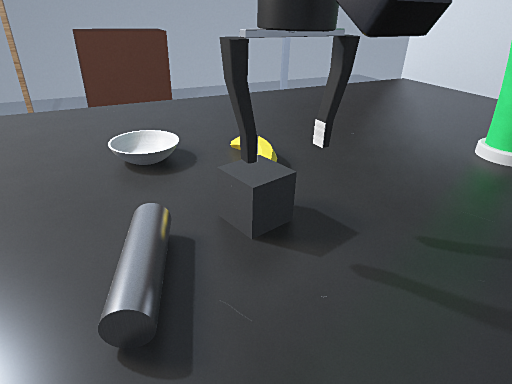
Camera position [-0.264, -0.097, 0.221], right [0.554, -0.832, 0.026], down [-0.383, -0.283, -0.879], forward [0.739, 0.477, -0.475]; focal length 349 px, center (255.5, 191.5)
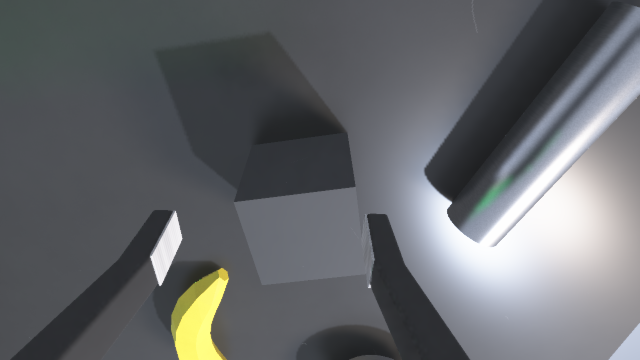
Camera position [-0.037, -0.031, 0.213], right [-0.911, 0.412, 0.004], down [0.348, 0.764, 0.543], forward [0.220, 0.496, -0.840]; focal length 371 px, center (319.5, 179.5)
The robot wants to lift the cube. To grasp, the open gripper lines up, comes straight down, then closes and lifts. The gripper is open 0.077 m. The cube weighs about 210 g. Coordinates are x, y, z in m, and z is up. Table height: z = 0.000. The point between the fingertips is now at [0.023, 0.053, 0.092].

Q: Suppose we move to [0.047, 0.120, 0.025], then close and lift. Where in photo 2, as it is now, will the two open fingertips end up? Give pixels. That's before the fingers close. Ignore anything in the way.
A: [241, 241] and [355, 243]

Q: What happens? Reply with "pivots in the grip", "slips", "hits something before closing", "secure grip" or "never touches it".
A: slips
